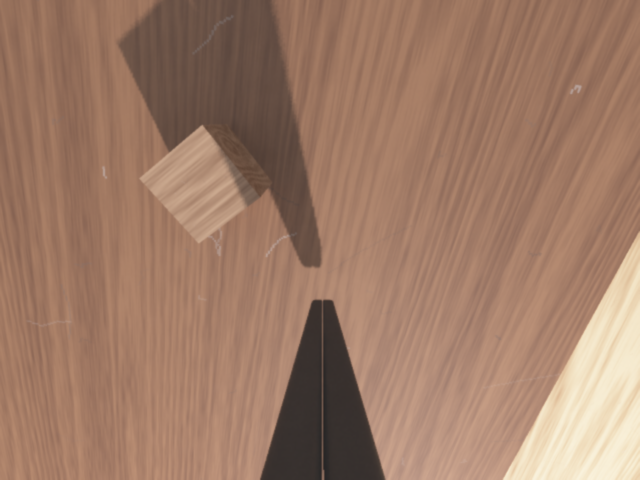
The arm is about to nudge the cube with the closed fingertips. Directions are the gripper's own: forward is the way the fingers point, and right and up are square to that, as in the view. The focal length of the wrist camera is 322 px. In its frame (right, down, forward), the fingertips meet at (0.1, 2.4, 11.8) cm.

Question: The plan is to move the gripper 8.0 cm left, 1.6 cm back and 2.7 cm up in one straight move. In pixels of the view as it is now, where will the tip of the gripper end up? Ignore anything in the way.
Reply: (47, 258)

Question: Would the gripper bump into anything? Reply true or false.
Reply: false

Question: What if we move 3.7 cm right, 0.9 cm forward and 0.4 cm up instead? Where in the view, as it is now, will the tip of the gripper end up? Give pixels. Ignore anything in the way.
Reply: (416, 286)
